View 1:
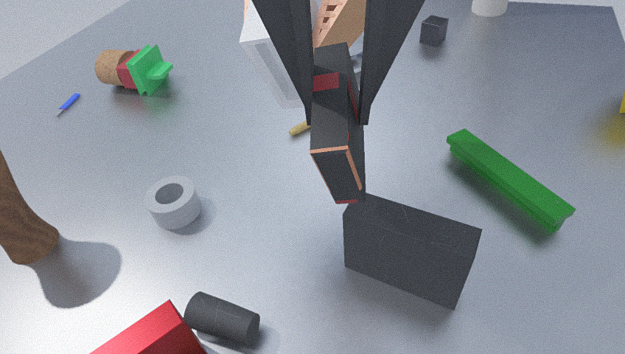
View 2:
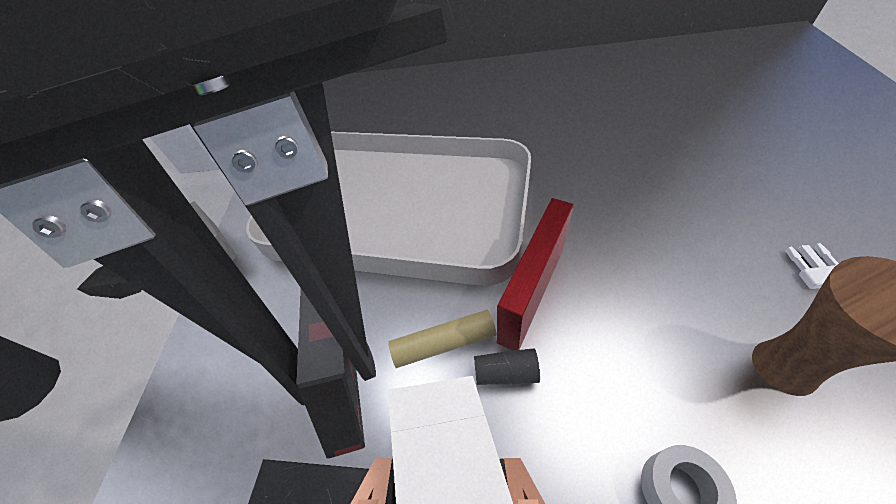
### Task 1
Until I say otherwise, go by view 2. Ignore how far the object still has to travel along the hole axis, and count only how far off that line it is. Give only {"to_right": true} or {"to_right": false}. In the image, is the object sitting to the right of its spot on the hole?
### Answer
{"to_right": false}

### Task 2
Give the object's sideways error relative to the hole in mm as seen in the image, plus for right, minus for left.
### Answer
-28 mm

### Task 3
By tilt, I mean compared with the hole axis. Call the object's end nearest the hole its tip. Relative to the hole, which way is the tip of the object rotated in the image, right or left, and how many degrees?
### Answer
Right, 5 degrees

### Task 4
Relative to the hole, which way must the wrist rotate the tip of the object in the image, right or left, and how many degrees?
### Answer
Left, 5 degrees

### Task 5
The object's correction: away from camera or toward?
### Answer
Away from the camera.

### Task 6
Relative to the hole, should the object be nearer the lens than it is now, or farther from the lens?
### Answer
Farther

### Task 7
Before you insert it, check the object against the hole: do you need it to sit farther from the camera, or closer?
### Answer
Farther

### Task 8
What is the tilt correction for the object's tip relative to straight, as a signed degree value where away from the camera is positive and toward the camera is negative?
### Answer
-3°

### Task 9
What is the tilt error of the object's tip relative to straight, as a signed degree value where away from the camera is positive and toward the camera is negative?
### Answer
+3°

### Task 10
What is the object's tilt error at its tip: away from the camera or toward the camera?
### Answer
The tip is off by 3° away from the camera.
